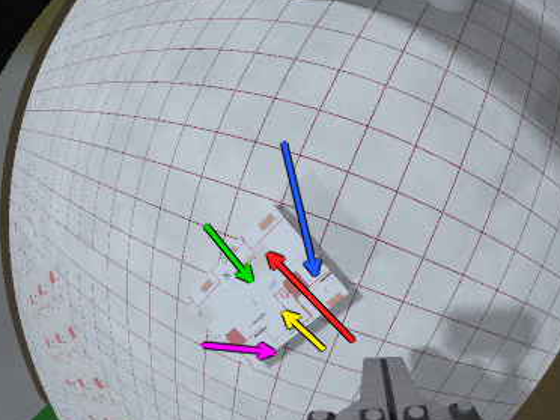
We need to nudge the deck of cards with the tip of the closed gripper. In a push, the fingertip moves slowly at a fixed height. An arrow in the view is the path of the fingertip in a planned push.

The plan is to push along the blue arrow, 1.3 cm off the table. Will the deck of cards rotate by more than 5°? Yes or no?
Yes
